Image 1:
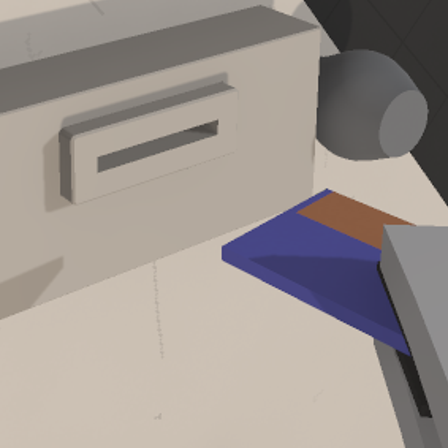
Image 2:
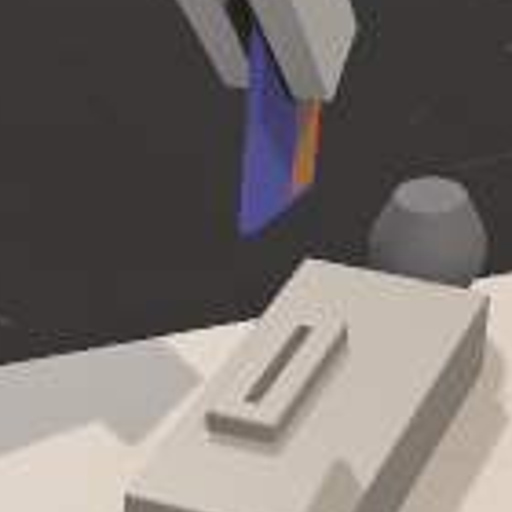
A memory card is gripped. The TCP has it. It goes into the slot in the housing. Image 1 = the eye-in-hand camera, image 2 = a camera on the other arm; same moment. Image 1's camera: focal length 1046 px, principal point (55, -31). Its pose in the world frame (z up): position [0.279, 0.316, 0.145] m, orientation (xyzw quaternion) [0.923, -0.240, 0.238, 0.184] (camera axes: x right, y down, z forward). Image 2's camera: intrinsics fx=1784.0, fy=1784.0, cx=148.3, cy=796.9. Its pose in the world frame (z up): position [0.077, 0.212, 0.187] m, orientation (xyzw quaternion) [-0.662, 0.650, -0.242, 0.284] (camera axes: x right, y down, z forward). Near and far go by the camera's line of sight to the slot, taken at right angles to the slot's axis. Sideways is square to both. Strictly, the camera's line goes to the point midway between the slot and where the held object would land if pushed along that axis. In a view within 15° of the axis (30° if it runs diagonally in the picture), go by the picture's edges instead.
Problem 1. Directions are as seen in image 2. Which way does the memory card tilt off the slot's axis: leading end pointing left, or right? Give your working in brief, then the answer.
Leading end at (276, 209)
10 mm back along its center line: (281, 144)
If it were straight, that would be at (277, 148)
The difference has a component of 4.6 px right
At about 6.59 px/mm, that's 4.6 / 6.59 = 0.7 mm
Its rear end leans asin(0.7 / 10) = 4° that way, so its leading end points left
Final answer: left
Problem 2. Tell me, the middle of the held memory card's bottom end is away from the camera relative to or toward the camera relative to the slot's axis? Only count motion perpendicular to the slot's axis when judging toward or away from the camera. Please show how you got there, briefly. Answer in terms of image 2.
Image 2: leading end at (276, 209), slot at (279, 363)
Image 1: leading end at (275, 221), slot at (159, 145)
Let g be the gap along the axis, d the offset away from image 2's camera, and s the offset to the right in image 2
s ≈ -0.5 mm
In image 2 it looks 23.3 mm out along the axis: 0.84 g + 0.54 d = 23.3
In image 1 it looks 0.9 mm across the axis (down is positive): -0.87 d + 0.49 s = 0.9
Solving: g = 28.6 mm, d = -1.3 mm
Final answer: toward
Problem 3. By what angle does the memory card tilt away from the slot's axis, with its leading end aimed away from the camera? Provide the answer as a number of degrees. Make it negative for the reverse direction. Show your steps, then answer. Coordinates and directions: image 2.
If it were straight, the memory card would be seen about 62° from end-on
It's seen about 71° from end-on
Its rear end leans 71 - 62 = 9° away from the camera, so its leading end points toward the camera
Final answer: -9
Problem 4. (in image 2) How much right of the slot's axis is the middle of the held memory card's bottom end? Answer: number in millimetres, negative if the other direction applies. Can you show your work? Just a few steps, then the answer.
Leading end at (276, 209), slot at (279, 363)
Gap along the axis ≈ 28.6 mm
Pushed straight in, it lands at (276, 368)
Its miss has a component of 2.8 px left
Scale that way ≈ 5.98 px/mm
Offset = 2.8 / 5.98 = 0.5 mm
Final answer: -0.5
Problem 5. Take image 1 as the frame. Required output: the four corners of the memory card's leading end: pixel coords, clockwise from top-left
(220, 245), (325, 188), (324, 200), (220, 259)
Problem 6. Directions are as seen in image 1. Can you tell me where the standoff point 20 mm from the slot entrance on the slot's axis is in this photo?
(242, 194)
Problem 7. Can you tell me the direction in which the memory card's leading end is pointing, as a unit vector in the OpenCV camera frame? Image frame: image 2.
[-0.03, 0.79, 0.61]
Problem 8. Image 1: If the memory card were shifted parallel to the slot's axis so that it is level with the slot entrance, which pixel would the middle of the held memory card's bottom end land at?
(152, 148)
